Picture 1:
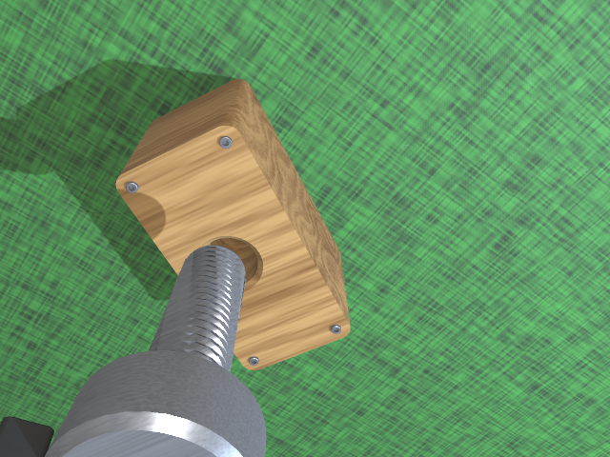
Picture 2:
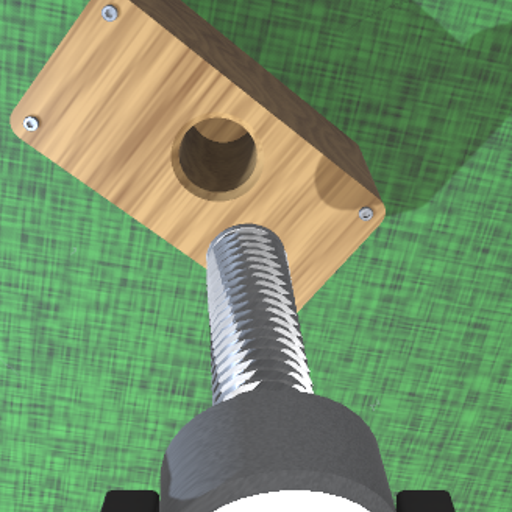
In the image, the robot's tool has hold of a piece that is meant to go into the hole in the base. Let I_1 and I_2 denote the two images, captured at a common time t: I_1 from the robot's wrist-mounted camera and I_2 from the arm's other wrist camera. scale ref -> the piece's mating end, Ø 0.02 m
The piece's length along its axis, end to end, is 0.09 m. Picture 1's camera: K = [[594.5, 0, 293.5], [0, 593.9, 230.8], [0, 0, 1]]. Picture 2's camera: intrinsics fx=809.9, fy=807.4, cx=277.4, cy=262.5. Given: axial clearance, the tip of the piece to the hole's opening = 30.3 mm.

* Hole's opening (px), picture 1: (228, 265)
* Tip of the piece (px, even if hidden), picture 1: (214, 273)
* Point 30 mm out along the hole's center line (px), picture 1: (219, 317)
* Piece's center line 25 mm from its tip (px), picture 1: (202, 314)
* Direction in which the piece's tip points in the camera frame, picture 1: [0.00, -0.37, 0.93]
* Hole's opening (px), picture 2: (217, 158)
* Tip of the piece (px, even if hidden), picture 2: (246, 256)
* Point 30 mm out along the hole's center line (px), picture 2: (213, 197)
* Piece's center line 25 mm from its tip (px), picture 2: (253, 316)
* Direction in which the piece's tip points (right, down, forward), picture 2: [-0.09, -0.54, 0.84]
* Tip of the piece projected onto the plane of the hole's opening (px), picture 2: (246, 210)
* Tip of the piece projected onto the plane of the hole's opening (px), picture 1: (224, 224)
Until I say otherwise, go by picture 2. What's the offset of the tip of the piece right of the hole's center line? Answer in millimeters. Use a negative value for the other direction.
8.5
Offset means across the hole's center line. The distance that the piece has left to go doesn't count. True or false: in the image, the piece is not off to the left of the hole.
True
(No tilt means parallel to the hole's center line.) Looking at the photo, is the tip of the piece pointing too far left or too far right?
It's pointing too far left.
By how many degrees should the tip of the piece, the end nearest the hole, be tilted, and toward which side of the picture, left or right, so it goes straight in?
4° to the right
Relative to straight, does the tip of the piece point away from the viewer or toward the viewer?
toward
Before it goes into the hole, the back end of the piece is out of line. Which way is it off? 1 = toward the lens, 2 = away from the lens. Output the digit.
2
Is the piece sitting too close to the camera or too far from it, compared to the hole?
Too far
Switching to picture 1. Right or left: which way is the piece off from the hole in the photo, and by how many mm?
Left, 4.1 mm
